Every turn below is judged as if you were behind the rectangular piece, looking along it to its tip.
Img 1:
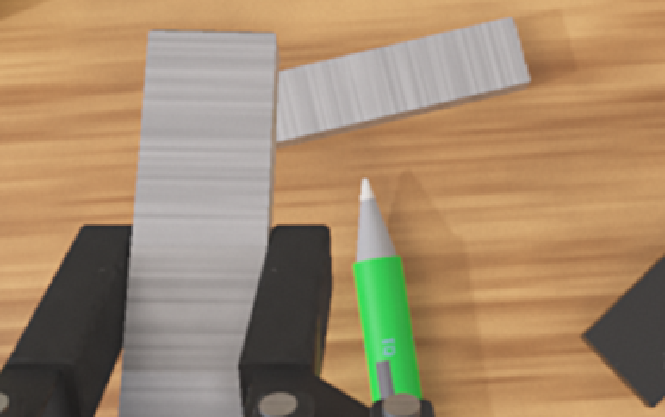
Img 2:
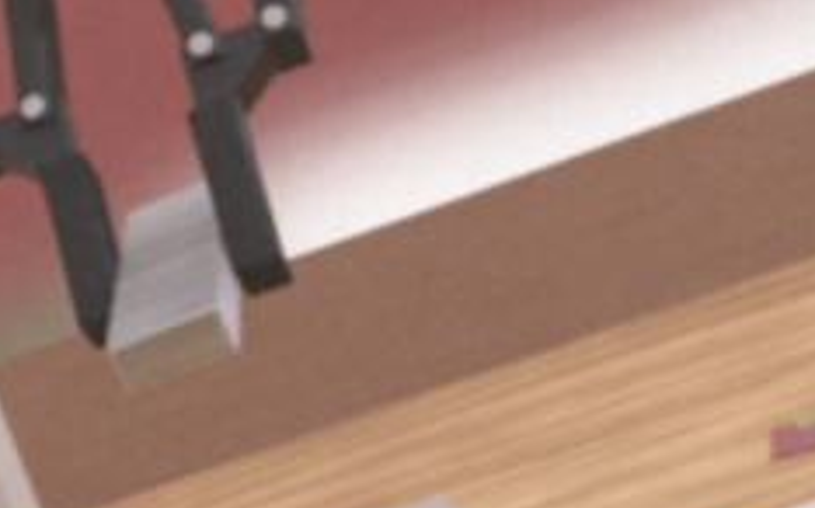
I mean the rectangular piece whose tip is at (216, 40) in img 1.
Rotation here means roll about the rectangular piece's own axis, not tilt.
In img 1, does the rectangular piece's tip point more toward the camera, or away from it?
away

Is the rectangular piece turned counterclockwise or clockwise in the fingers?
clockwise

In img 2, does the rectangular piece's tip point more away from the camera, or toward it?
toward
